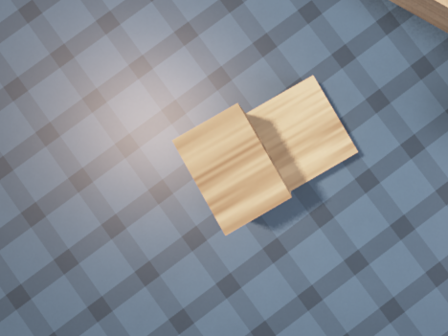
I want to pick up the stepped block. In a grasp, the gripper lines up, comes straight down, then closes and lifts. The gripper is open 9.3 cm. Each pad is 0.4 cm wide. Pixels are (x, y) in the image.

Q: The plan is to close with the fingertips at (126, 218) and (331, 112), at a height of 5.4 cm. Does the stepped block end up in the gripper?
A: No.
